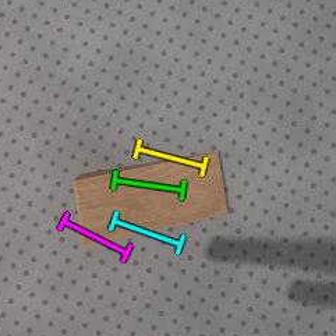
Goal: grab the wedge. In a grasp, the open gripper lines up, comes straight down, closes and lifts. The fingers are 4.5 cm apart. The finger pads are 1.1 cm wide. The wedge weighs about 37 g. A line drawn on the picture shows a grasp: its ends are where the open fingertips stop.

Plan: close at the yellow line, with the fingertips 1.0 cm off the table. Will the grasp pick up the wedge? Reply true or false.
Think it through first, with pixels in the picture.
Open fingertips: (137, 148) and (204, 166)
Way in: clear.
The fingers overlap it by 0.5 cm from their tips.
They meet a corner or a slope.
That's too steep for friction to hold.
Answer: false
